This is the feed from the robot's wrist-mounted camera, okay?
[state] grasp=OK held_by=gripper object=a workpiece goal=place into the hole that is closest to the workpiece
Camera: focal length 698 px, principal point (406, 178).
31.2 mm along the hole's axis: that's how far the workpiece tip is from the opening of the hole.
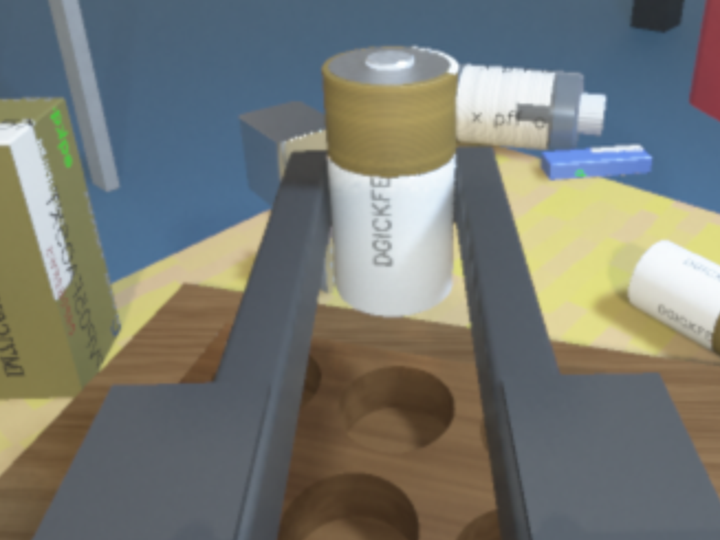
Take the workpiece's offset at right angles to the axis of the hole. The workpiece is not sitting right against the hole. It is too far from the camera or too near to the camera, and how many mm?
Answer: Too far from the camera, by 5.9 mm.

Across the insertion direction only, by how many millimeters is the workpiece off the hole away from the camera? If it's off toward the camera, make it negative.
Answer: +5.9 mm

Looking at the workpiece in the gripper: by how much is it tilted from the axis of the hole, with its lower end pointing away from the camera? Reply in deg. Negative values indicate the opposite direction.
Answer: 0

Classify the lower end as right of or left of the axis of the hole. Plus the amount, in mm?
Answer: 0.3 mm right
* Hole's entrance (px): (396, 406)
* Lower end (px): (394, 281)
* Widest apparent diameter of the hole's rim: 117 px
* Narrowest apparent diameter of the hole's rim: 86 px
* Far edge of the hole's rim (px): (395, 366)
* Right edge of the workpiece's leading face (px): (452, 279)
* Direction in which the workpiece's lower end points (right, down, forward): [0.01, 0.90, 0.45]
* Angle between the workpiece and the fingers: 90 degrees
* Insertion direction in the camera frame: [0.02, 0.90, 0.45]
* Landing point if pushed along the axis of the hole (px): (397, 388)
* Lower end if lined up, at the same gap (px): (393, 297)
